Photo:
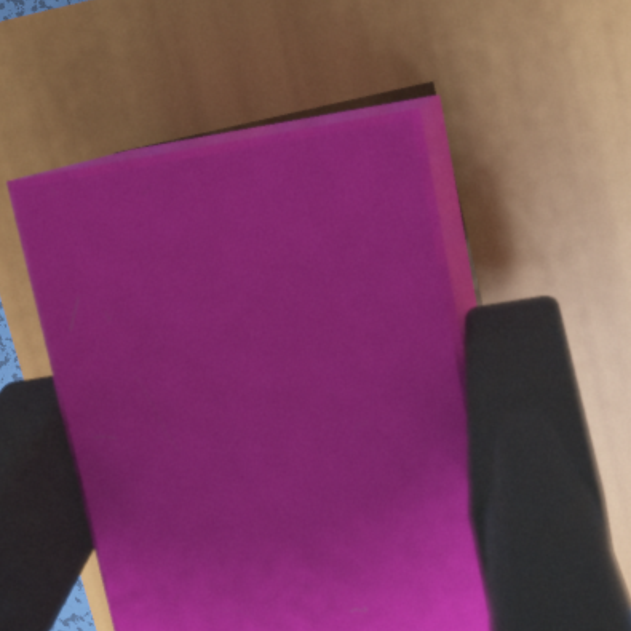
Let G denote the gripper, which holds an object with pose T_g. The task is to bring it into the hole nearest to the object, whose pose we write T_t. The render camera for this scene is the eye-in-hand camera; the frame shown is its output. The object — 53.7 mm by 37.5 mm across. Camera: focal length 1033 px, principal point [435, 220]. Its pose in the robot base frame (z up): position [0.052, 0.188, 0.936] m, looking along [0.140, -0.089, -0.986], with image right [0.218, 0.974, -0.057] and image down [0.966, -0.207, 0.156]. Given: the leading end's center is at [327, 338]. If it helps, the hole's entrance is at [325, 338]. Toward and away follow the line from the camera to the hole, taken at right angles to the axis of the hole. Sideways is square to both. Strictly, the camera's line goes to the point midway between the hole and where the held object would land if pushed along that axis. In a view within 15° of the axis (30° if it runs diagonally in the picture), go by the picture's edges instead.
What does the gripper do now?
Turn the object 2° counterclockwise, as seen from its rear end. Shift the object 1.1 mm to the far side. Then push it straight in.

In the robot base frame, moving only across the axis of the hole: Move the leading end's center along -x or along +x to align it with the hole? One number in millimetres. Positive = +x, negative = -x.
0.6

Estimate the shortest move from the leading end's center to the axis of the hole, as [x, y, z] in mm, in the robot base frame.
[0.6, -1.0, 0.0]

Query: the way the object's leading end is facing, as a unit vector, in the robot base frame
[0.00, 0.00, -1.00]

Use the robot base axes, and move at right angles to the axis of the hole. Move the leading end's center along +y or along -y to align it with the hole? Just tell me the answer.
-y

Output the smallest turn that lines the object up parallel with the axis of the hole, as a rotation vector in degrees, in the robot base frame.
[0, 0, 0]
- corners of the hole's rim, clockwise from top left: [114, 152], [433, 81], [530, 517], [226, 573]
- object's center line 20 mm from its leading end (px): [297, 390]
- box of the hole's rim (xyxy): [114, 81, 530, 573]
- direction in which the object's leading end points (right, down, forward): [0.06, -0.16, 0.99]
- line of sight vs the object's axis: 18°
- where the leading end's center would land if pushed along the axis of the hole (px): [331, 331]
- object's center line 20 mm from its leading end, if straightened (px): [297, 390]
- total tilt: 0°
